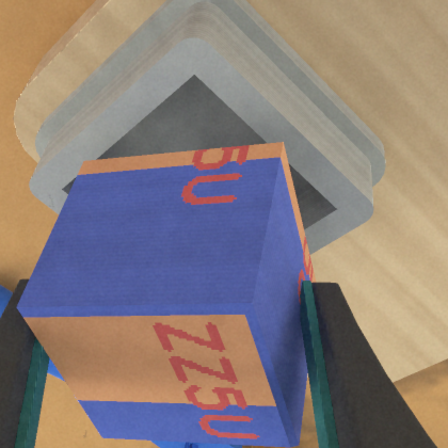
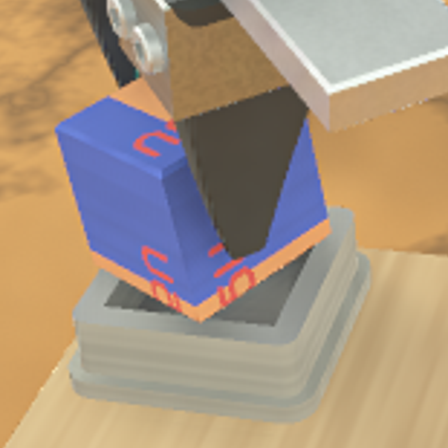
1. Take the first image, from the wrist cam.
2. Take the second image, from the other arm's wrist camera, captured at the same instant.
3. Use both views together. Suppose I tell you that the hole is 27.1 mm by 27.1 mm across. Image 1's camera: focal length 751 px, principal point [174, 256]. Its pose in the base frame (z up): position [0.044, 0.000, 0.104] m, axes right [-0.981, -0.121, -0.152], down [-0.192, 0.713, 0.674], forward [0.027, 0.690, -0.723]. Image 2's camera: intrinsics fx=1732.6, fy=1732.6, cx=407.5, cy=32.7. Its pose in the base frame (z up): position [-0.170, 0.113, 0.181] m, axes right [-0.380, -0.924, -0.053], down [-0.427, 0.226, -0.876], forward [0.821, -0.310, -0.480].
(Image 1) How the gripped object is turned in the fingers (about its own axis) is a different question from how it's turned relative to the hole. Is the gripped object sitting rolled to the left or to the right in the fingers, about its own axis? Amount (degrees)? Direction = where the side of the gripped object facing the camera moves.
Left, 17.0°

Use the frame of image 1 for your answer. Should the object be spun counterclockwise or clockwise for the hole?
Counterclockwise

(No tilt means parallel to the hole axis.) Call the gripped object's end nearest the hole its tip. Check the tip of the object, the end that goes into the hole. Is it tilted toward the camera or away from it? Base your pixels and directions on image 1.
Toward the camera

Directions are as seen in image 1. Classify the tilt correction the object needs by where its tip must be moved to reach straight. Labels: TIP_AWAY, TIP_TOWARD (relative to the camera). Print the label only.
TIP_AWAY

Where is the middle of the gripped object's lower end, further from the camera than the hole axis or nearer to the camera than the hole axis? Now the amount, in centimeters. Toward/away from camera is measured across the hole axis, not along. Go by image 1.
Further, 0.09 cm

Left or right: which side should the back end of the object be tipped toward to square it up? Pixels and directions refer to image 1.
Right

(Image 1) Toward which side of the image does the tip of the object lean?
Right
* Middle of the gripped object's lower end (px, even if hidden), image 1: [206, 223]
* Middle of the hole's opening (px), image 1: [196, 199]
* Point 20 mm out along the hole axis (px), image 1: [173, 303]
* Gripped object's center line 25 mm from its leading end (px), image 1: [165, 377]
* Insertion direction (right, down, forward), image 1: [0.15, -0.67, 0.72]
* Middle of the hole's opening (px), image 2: [218, 262]
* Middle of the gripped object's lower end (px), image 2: [213, 252]
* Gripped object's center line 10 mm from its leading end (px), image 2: [199, 198]
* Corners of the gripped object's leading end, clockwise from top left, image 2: [102, 267], [223, 190], [325, 237], [201, 322]
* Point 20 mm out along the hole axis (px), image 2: [203, 153]
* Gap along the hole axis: 0.36 cm
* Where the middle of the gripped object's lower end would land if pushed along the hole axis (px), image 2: [215, 271]
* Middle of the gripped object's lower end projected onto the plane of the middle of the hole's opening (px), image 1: [209, 207]

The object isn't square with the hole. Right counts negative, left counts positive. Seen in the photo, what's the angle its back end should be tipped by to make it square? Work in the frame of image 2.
-5.7°
